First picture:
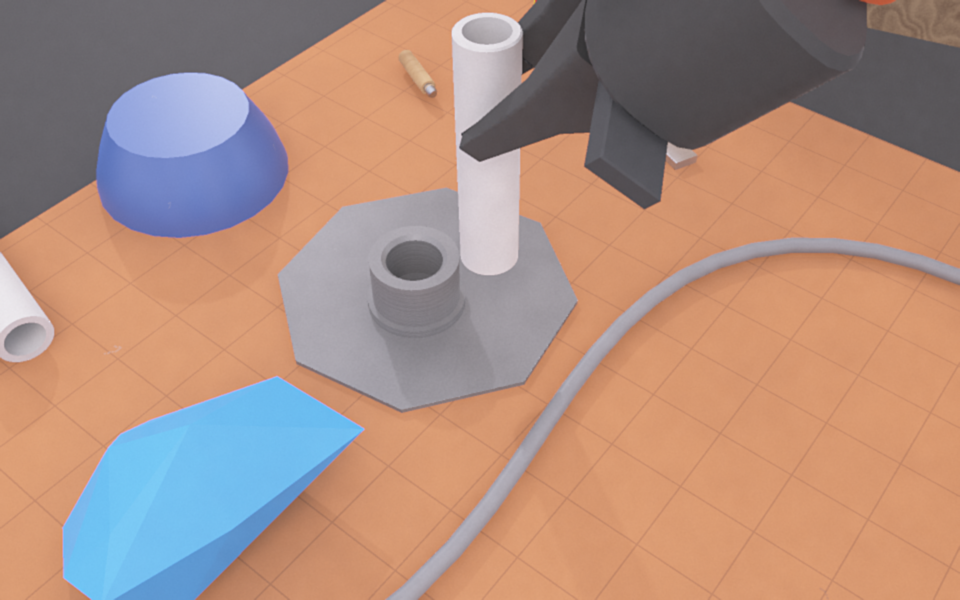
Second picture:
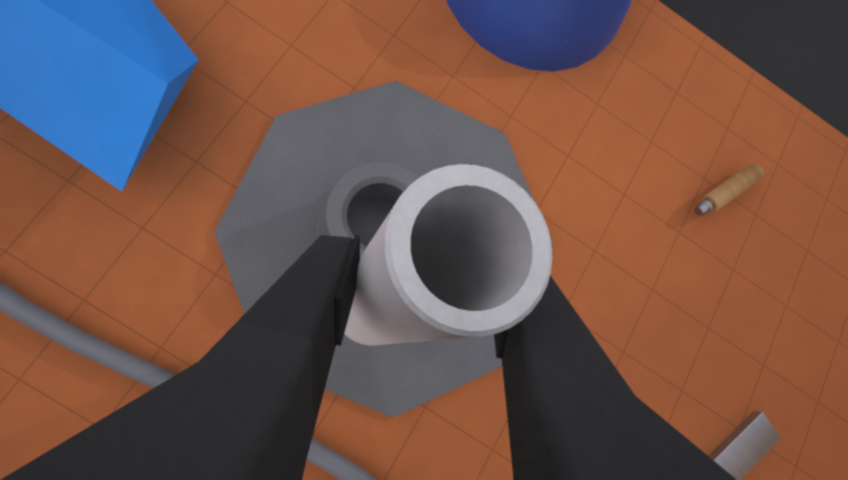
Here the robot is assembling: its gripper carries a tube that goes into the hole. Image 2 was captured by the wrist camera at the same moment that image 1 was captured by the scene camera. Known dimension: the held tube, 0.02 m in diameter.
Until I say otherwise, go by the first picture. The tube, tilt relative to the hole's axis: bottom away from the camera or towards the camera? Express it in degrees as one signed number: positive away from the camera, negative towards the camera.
-1
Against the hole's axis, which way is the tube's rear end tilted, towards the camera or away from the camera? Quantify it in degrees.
1° away
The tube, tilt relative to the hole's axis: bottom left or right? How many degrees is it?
1° right
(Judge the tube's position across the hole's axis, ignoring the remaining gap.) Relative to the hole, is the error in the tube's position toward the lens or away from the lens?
Toward the lens
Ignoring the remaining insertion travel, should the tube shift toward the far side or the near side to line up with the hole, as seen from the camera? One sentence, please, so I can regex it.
It should shift toward the far side.
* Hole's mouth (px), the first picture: (414, 257)
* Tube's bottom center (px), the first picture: (489, 254)
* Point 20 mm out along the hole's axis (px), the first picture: (411, 215)
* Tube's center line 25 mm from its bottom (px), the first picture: (488, 200)
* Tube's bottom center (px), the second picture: (371, 307)
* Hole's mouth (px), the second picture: (382, 215)
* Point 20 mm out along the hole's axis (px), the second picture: (392, 197)
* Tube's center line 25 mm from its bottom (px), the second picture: (386, 298)
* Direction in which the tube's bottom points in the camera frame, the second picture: [-0.22, 0.22, 0.95]
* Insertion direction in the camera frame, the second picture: [-0.21, 0.20, 0.96]
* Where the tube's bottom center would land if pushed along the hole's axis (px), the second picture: (368, 308)
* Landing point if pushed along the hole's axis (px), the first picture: (489, 270)
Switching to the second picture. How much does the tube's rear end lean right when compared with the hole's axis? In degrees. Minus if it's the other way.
1
